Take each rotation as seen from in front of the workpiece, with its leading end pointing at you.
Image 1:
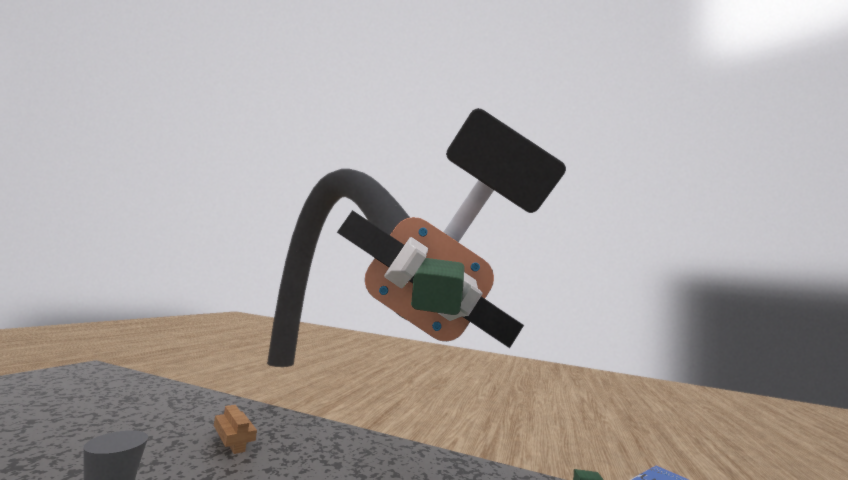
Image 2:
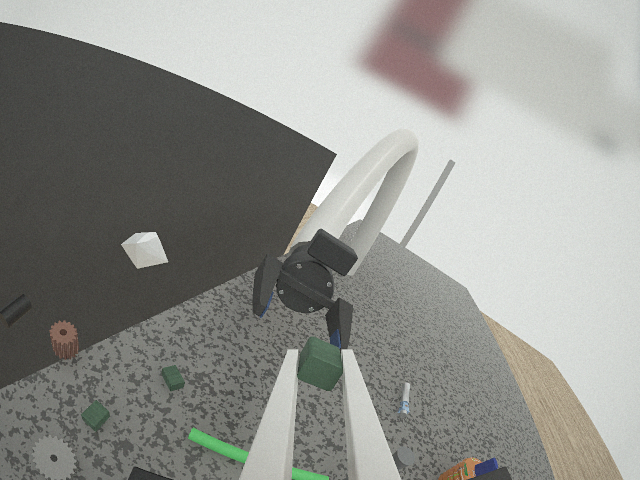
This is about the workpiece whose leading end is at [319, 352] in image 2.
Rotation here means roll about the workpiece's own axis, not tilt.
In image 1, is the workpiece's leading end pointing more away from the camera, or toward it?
toward
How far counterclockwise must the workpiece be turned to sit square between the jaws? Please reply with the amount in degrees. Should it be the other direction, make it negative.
-27
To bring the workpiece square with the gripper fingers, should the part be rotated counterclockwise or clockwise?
clockwise
